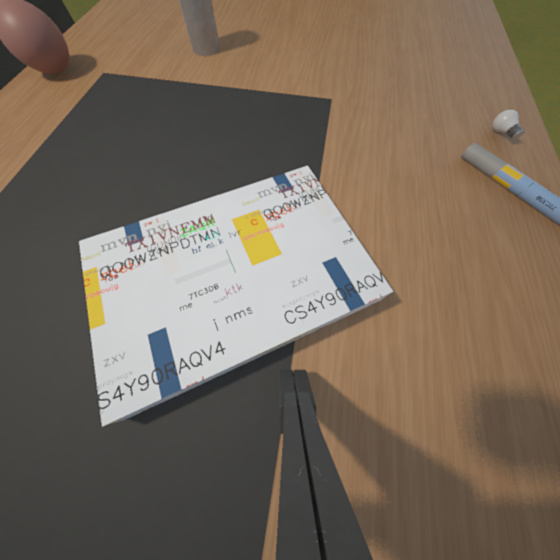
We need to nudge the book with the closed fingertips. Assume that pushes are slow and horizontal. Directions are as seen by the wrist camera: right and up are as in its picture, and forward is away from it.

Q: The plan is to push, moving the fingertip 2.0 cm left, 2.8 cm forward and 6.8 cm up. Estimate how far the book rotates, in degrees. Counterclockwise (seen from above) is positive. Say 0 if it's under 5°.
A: 13
